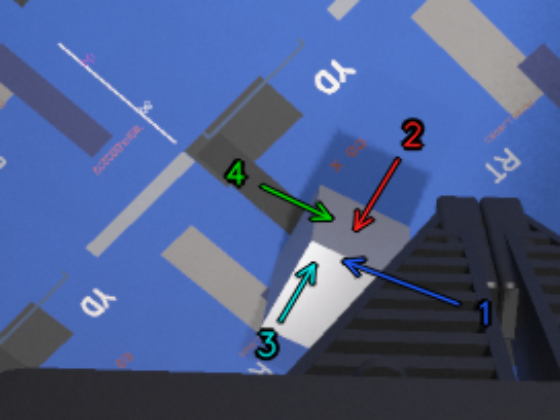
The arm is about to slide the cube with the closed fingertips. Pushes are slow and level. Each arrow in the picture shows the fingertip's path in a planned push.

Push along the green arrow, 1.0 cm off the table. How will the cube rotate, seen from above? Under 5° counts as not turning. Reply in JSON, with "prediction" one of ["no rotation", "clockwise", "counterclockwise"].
{"prediction": "clockwise"}

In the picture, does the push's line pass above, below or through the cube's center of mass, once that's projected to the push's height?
Above it

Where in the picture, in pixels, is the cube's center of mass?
(339, 274)

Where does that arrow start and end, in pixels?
From (262, 186) to (330, 218)
